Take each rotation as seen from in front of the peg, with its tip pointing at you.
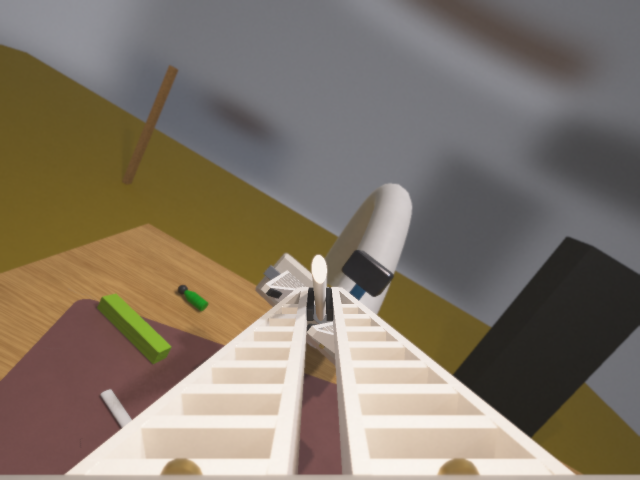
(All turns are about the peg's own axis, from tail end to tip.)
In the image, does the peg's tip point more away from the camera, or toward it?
away
